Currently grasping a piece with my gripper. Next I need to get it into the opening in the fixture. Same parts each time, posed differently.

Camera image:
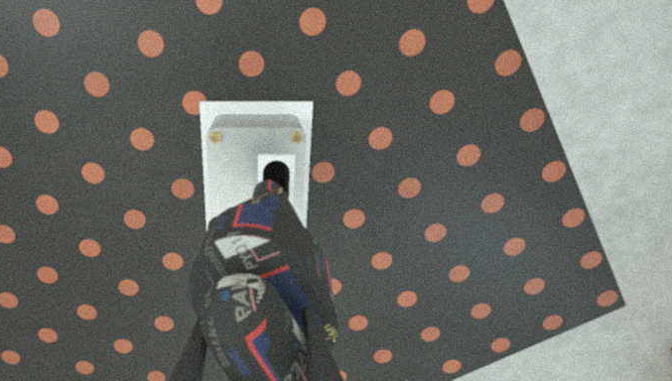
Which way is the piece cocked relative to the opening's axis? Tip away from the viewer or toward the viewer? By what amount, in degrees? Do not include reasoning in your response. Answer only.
1° away

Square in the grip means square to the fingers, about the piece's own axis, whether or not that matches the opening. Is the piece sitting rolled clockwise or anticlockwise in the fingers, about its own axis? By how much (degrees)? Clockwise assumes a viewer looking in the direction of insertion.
29° anticlockwise

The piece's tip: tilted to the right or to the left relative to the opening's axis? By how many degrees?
6° right

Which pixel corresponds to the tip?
(274, 203)

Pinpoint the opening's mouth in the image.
(276, 184)

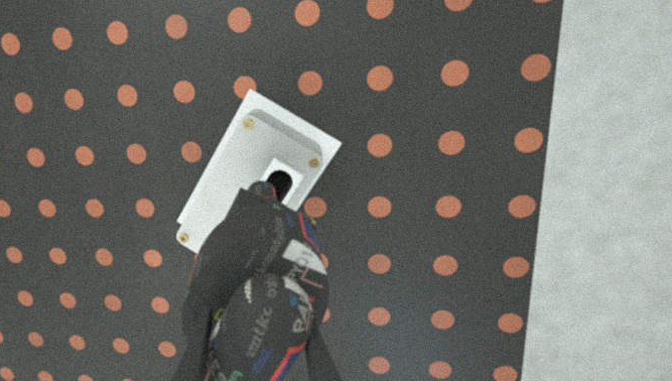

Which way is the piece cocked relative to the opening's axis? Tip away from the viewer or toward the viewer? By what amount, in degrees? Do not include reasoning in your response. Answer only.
2° toward

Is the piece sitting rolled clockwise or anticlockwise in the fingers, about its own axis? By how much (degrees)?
25° clockwise

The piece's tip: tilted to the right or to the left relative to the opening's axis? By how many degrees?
10° left

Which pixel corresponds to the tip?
(255, 203)

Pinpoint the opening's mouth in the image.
(273, 191)

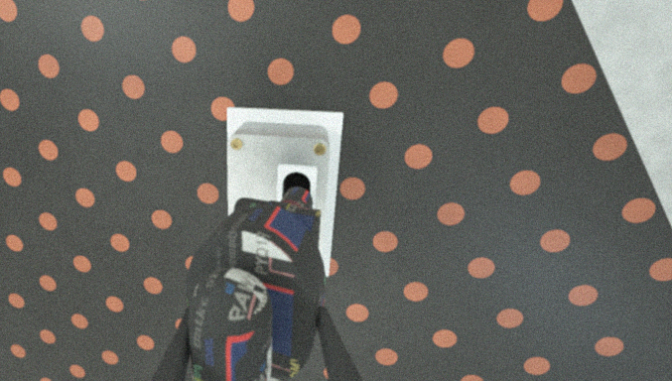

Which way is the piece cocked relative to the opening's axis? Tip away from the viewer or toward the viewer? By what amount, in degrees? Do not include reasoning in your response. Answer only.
0°

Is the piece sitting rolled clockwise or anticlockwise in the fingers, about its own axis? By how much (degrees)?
0°

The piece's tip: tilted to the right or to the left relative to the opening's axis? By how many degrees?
11° right

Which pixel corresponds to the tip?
(298, 211)

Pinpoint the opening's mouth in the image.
(296, 196)

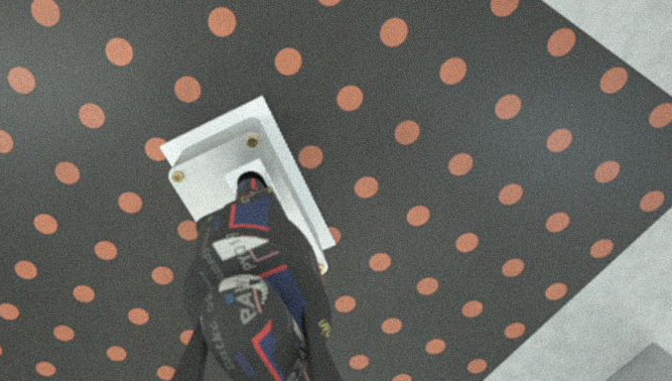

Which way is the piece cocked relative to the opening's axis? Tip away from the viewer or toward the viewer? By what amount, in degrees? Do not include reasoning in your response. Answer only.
0°

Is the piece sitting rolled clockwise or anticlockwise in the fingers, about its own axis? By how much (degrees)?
26° anticlockwise

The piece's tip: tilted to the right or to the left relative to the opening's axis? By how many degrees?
0°

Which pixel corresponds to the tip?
(256, 201)

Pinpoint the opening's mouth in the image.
(256, 194)

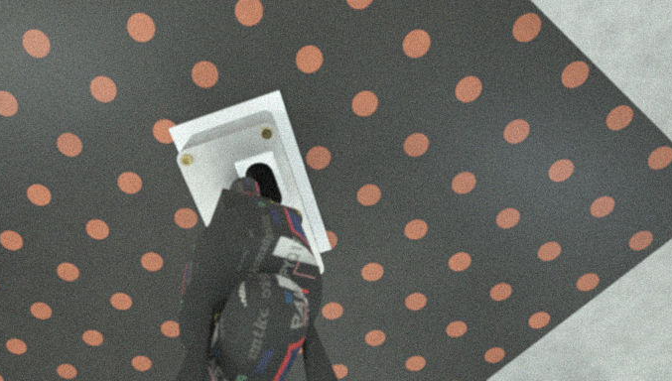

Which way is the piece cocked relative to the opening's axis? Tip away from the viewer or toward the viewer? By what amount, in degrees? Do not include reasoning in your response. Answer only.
2° toward

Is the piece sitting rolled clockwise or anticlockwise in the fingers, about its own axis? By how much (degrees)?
20° clockwise

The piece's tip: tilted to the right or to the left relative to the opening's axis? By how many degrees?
6° left

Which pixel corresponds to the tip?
(239, 200)

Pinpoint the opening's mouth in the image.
(263, 187)
